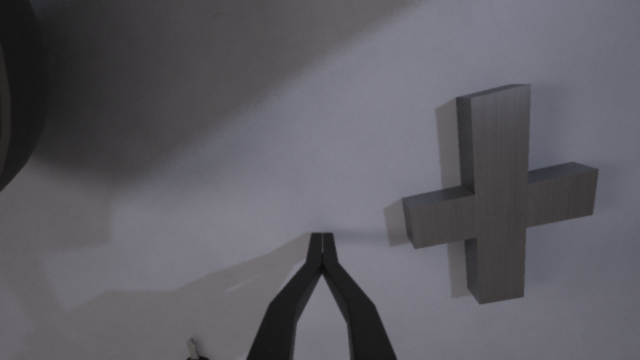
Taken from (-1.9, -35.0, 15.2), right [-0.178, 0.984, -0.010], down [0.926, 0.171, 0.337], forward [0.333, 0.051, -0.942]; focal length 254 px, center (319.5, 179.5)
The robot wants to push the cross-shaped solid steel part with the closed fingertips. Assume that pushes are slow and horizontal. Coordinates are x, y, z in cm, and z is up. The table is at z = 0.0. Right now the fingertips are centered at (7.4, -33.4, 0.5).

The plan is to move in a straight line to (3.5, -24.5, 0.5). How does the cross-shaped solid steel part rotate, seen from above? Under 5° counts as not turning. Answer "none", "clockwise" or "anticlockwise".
none

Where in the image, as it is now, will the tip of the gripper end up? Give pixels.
(470, 209)

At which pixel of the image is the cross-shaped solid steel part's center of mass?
(492, 206)

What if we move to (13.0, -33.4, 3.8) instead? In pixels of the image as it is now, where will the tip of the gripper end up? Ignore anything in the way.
(305, 344)

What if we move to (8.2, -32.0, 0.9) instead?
(339, 256)

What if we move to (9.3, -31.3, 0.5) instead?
(346, 267)
